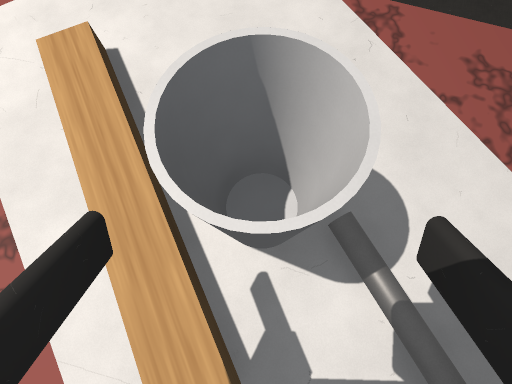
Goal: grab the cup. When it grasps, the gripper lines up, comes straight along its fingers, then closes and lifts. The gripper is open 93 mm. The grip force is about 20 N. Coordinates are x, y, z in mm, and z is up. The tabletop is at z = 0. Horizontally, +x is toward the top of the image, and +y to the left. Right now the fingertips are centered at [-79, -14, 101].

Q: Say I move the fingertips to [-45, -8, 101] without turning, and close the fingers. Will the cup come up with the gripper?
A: Yes

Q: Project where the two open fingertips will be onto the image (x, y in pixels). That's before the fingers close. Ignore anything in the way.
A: [106, 133] and [382, 135]
